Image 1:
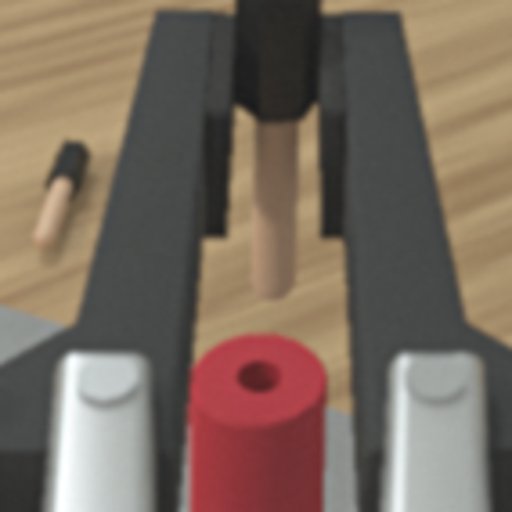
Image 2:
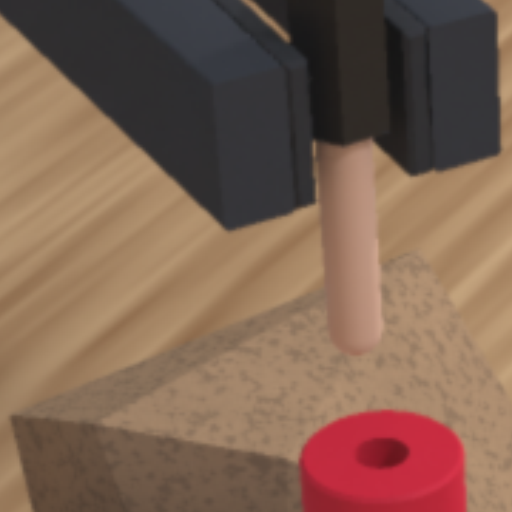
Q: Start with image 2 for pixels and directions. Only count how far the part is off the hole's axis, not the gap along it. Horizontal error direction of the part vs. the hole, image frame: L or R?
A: L
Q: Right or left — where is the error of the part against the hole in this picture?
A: Left
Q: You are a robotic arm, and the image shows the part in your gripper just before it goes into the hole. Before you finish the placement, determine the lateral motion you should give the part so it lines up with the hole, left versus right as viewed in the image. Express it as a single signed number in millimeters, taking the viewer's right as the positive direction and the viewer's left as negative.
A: +1.8 mm
